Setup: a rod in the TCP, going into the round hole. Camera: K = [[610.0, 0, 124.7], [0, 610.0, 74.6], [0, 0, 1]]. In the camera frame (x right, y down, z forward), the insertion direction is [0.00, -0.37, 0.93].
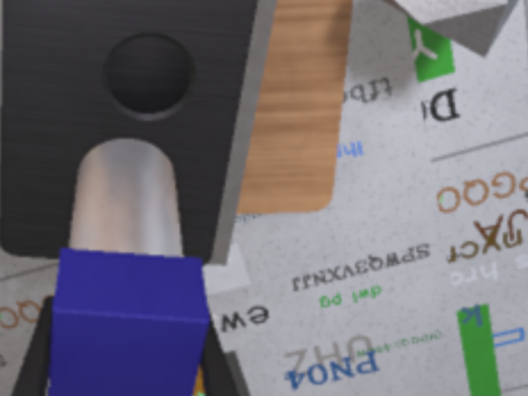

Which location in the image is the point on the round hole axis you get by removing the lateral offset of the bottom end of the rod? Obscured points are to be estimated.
[154, 129]
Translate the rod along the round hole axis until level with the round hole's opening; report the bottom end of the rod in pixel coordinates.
[125, 120]
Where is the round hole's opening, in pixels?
[148, 77]
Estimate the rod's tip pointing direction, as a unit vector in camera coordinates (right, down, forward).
[0.01, -0.46, 0.89]
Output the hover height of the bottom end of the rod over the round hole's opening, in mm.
41.6 mm
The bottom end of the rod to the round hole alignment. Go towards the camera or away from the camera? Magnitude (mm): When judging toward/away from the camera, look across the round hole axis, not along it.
towards, 16.8 mm
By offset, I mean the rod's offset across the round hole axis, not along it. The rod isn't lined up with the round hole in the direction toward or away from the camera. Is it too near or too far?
Too far
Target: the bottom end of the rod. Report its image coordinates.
[126, 179]
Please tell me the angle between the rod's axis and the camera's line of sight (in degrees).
37 degrees
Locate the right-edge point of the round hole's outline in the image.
[190, 75]
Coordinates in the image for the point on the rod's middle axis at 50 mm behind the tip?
[124, 308]
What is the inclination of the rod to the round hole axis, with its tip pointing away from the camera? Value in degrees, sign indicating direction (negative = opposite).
-6
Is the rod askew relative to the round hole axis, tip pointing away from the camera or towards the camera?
towards
